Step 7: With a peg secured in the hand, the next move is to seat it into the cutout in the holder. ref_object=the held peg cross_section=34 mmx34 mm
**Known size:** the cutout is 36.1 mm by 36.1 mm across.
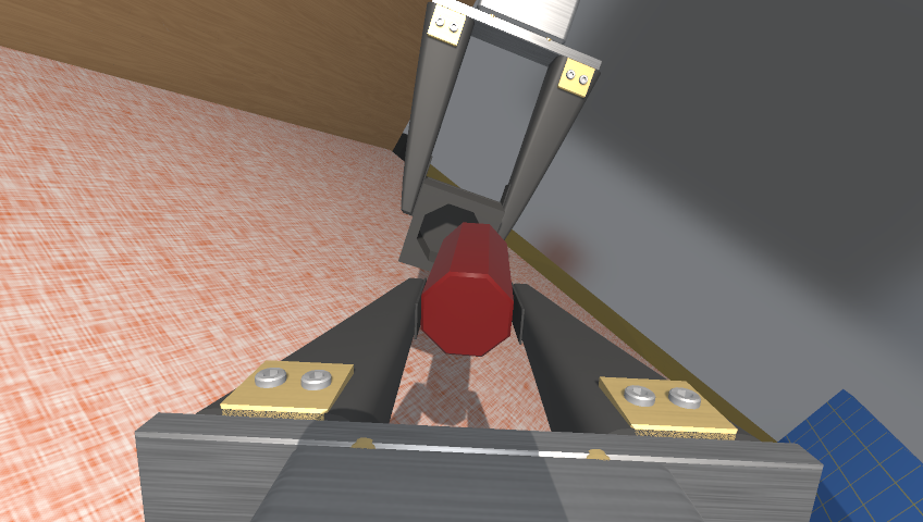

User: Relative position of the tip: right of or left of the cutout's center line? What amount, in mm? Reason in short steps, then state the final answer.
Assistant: Tip at (474, 253), cutout at (450, 237)
Gap along the axis ≈ 16.2 mm
Pushed straight in, it lands at (473, 244)
Its miss has a component of 22.1 px right
Scale that way ≈ 1.74 px/mm
Offset = 22.1 / 1.74 = 12.7 mm
Answer: 12.7 mm right
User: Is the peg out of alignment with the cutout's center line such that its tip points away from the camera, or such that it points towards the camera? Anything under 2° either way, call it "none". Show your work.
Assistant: If it were straight, the peg would be seen about 19° from end-on
It's seen about 18° from end-on
Its tail end leans 19 - 18 = 1° towards the camera, so its tip points away from the camera
Answer: none
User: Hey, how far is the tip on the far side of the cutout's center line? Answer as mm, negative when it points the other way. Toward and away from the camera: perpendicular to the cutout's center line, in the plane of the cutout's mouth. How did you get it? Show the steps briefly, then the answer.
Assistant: Tip at (474, 253), cutout at (450, 237)
Gap along the axis ≈ 16.2 mm
Pushed straight in, it lands at (473, 244)
Its miss has a component of 8.2 px away from the camera
Scale that way ≈ 1.66 px/mm
Offset = 8.2 / 1.66 = 4.9 mm
Answer: +4.9
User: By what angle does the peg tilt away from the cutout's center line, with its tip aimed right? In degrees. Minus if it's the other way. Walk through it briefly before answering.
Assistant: Tip at (474, 253)
50 mm back along its center line: (469, 288)
If it were straight, that would be at (479, 291)
The difference has a component of 9.9 px left
At about 2.32 px/mm, that's 9.9 / 2.32 = 4.3 mm
Its tail end leans asin(4.3 / 50) = 5° that way, so its tip points right
Answer: +5
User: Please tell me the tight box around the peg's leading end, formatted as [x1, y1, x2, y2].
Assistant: [445, 224, 504, 280]
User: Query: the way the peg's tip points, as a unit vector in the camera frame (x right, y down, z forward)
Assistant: [0.07, -0.32, 0.94]
